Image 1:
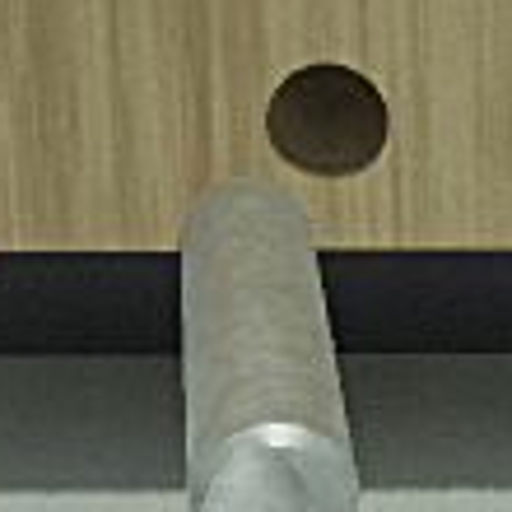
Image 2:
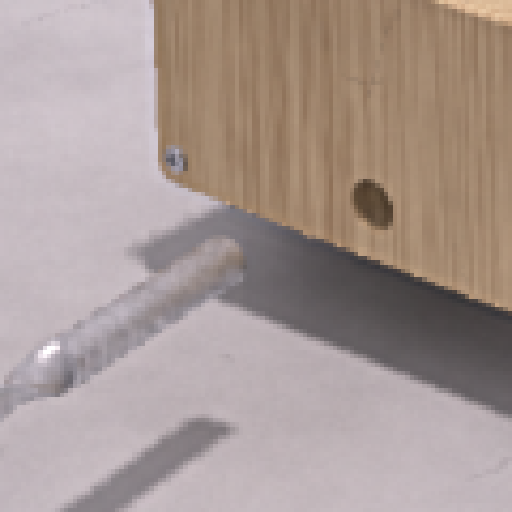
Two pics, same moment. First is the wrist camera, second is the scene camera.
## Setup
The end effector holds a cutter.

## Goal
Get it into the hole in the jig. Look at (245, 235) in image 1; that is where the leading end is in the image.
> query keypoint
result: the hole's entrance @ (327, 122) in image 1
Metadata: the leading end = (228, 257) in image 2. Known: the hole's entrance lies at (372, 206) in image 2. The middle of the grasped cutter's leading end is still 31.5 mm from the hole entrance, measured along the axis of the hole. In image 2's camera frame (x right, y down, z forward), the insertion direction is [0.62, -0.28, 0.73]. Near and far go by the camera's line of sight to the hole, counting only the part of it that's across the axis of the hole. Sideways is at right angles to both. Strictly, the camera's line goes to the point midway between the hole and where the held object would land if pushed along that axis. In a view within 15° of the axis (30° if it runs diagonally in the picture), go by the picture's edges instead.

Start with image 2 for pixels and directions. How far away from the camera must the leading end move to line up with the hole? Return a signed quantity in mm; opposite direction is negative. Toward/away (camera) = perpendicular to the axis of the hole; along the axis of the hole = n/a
-0.5
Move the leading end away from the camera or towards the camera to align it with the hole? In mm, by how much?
Towards, 0.5 mm
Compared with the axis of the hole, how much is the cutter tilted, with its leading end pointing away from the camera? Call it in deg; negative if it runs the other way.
8
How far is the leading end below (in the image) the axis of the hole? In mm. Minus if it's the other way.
-2.5
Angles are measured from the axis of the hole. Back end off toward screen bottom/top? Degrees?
Toward screen bottom, 5°
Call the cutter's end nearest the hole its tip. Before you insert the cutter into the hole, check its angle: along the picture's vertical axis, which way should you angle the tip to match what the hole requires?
Down
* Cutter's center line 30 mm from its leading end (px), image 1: (264, 410)
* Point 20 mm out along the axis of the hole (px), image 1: (297, 206)
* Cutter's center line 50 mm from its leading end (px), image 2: (31, 383)
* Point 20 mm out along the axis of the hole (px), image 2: (287, 247)
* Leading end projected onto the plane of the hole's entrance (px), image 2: (363, 193)
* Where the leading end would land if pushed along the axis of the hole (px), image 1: (300, 99)
